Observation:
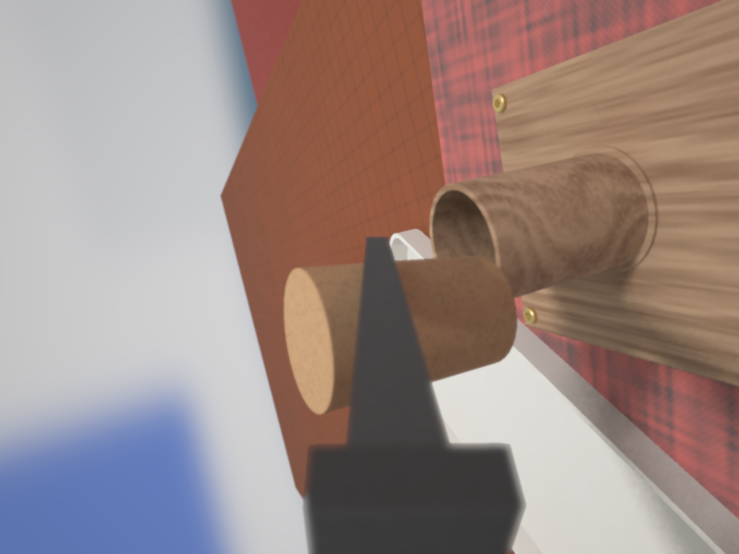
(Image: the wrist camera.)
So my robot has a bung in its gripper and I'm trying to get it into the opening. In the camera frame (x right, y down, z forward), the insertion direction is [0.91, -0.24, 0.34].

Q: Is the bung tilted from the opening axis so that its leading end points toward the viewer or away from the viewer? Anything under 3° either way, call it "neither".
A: Away

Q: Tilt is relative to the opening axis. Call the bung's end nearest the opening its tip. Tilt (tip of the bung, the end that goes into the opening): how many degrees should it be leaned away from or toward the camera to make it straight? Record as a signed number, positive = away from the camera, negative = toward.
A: -5.6°

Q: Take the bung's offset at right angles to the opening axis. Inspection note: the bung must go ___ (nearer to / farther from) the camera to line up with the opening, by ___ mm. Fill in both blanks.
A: Farther from, 4 mm

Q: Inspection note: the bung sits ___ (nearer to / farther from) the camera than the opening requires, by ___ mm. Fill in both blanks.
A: Nearer to, 4 mm

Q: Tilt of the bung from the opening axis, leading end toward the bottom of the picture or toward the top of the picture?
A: Down

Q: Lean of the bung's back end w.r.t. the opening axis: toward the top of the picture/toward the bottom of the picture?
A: Up
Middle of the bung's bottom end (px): (480, 309)
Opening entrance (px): (461, 247)
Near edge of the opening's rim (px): (491, 234)
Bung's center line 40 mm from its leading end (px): (331, 336)
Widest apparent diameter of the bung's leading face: 110 px
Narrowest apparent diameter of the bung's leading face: 65 px
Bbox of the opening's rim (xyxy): [432, 190, 495, 302]
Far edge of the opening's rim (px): (436, 257)
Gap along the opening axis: 0.2 cm
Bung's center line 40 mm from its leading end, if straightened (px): (330, 355)
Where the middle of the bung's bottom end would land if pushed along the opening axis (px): (487, 307)
